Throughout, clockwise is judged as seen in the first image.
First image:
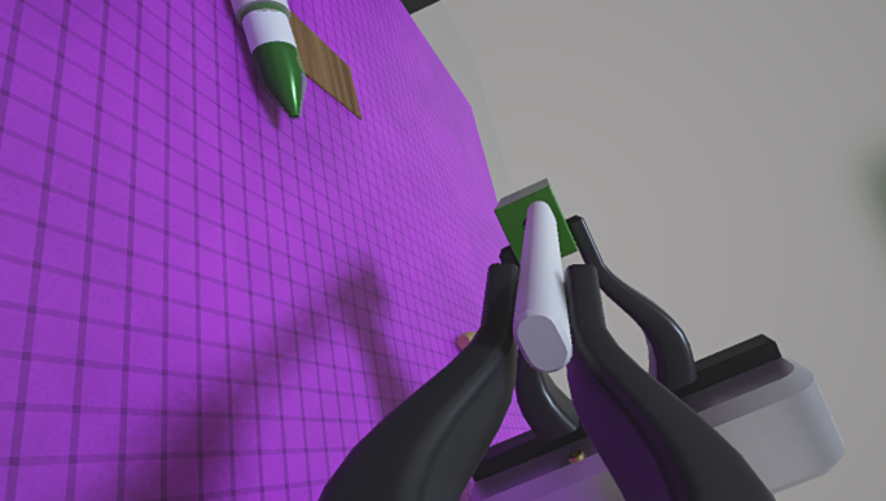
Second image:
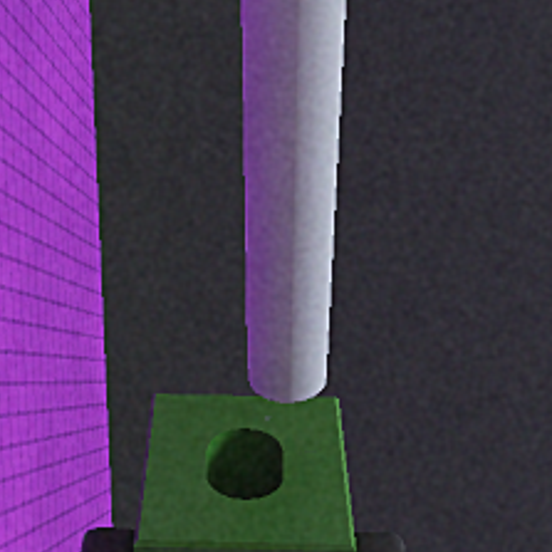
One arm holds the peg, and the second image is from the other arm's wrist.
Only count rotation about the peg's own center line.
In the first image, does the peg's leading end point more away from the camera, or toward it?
Away
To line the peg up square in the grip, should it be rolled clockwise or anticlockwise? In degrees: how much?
Clockwise, 27°
